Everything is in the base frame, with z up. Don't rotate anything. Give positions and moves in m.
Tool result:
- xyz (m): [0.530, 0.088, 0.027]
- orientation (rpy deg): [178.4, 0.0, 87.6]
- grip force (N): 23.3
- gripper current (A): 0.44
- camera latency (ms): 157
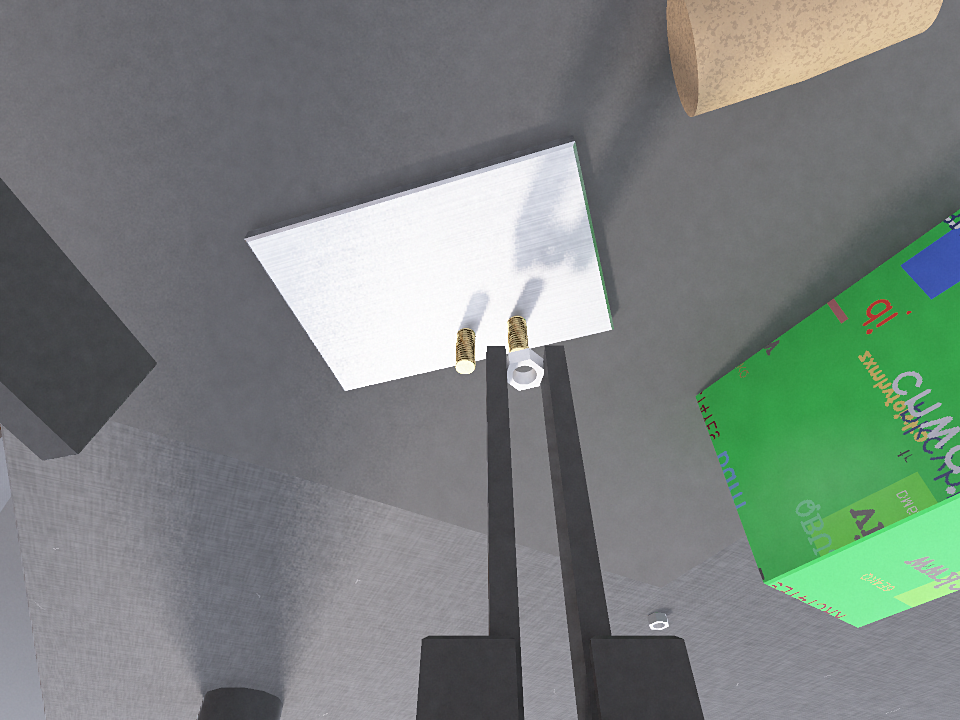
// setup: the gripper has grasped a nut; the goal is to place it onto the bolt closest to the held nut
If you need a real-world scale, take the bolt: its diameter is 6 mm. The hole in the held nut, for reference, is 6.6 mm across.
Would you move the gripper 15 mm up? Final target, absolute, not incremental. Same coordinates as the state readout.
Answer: [0.530, 0.088, 0.042]
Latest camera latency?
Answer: 157 ms
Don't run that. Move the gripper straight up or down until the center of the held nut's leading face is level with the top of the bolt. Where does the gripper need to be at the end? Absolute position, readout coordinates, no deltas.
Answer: [0.530, 0.088, 0.021]
